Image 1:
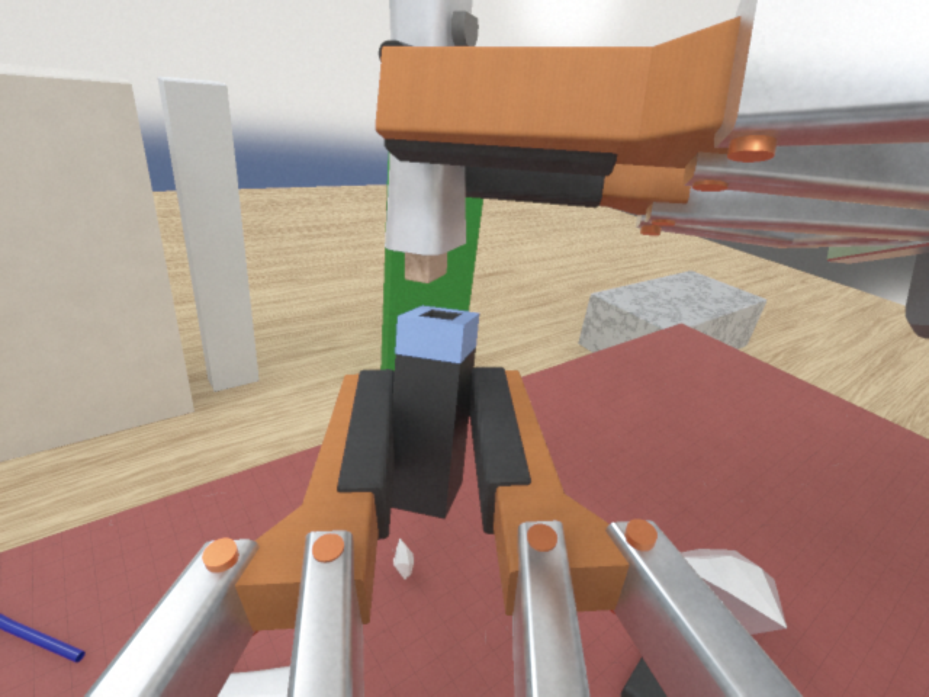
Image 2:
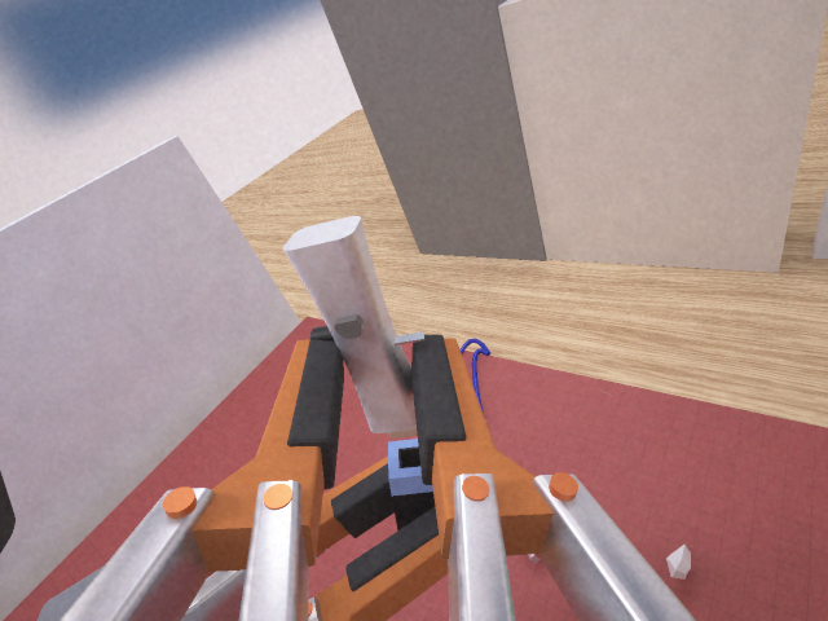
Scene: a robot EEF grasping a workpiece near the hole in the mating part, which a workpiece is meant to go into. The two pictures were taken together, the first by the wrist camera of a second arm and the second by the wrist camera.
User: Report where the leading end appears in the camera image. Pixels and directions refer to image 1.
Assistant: [426, 276]

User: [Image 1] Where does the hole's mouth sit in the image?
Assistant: [441, 314]

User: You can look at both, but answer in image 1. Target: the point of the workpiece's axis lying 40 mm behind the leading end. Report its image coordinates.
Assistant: [430, 50]

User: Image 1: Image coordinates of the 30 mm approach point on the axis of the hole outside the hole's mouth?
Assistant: [453, 165]

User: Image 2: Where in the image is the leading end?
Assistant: [405, 430]

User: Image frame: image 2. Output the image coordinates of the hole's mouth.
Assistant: [416, 456]

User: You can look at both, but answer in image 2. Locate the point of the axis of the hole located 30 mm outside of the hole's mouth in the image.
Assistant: [406, 378]

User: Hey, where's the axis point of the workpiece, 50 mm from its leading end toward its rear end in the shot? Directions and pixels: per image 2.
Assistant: [344, 286]

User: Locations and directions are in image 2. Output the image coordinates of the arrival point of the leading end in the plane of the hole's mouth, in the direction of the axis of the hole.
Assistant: [407, 448]

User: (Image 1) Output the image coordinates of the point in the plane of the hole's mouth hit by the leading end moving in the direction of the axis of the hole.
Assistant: [423, 314]

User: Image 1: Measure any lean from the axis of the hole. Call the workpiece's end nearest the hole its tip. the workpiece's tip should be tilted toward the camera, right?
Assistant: yes

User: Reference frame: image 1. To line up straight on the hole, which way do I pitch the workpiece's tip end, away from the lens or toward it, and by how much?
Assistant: Toward the lens, 10.6°

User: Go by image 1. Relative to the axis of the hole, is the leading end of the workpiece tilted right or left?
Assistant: Right

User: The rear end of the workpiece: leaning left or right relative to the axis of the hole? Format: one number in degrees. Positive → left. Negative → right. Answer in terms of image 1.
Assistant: 2.8

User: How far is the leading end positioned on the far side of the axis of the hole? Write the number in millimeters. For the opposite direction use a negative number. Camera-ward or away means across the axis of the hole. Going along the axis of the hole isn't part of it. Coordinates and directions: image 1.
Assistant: -1.4

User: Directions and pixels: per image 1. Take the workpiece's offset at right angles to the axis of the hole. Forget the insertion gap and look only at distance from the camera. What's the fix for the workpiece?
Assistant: Move it away from the camera.

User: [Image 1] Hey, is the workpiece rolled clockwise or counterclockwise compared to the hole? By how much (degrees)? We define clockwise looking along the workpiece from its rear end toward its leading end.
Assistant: Clockwise, 9.7 deg

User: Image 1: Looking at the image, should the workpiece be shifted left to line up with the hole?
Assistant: No

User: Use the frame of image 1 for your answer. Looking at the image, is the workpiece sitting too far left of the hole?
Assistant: Yes

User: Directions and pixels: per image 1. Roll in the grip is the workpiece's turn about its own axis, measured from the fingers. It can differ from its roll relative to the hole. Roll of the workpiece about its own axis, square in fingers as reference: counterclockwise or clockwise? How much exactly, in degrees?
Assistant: Clockwise, 10.3 deg
